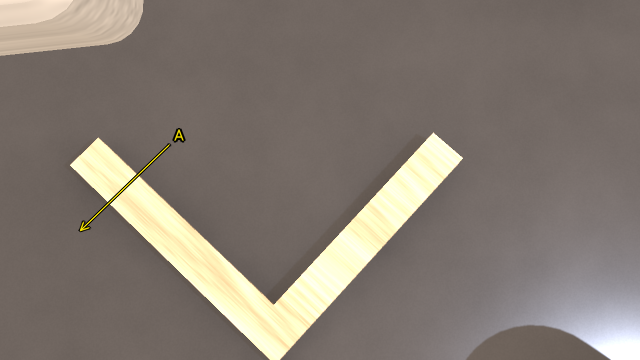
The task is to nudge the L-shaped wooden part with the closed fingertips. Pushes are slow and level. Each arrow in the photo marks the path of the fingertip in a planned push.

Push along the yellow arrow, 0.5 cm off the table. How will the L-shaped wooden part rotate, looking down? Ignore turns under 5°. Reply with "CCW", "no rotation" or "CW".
CCW

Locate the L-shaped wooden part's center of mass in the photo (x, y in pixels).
[268, 241]
